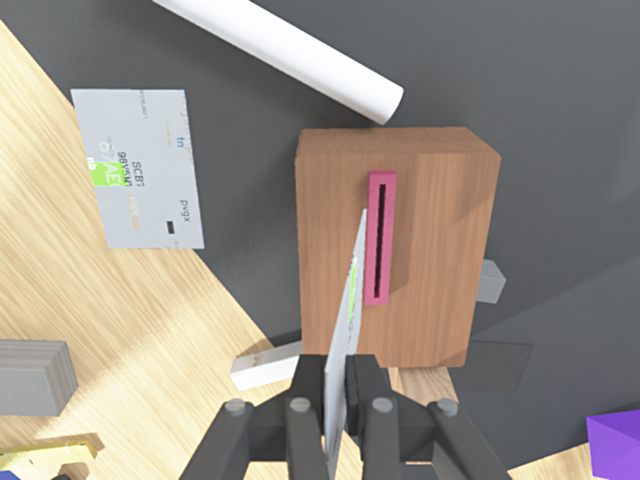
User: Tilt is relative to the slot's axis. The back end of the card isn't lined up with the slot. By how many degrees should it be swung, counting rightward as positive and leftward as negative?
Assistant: +10°
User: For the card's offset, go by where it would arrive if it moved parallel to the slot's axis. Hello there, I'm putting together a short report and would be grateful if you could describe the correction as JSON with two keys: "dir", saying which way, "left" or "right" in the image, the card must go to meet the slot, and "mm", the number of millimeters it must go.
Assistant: {"dir": "right", "mm": 9.3}
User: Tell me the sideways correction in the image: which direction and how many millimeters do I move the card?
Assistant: Right, 9.3 mm
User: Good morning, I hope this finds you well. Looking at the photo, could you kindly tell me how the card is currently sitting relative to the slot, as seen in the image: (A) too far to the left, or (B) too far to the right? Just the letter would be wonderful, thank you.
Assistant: A
